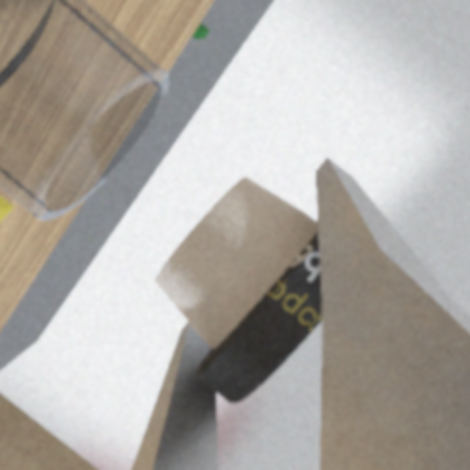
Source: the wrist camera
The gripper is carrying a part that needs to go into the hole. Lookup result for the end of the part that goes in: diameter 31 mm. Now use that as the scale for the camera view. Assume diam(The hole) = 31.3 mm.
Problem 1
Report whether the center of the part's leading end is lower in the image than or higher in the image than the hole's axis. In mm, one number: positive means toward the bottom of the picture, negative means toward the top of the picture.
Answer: -0.1
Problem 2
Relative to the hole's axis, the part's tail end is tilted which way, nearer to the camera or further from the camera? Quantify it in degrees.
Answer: 0 degrees
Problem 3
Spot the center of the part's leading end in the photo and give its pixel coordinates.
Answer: (201, 229)
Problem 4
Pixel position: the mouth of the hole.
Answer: (105, 148)
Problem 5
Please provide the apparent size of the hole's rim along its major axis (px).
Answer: 169 px
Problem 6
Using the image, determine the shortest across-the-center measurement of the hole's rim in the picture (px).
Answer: 45 px
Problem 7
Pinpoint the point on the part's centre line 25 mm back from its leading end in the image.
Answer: (300, 314)
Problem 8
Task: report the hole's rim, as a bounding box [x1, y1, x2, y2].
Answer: [44, 81, 161, 211]
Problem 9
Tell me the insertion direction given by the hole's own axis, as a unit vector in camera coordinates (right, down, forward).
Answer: [-0.75, -0.65, -0.13]
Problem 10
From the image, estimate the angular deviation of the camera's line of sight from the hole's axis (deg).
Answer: 76 degrees
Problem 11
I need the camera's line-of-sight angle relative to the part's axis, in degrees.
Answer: 85 degrees
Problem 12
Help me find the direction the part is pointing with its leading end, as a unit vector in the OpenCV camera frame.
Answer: [-0.75, -0.65, -0.13]
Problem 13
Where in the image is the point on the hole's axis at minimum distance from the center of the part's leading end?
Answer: (200, 229)
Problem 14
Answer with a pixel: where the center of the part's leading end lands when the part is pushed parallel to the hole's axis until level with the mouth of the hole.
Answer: (105, 147)
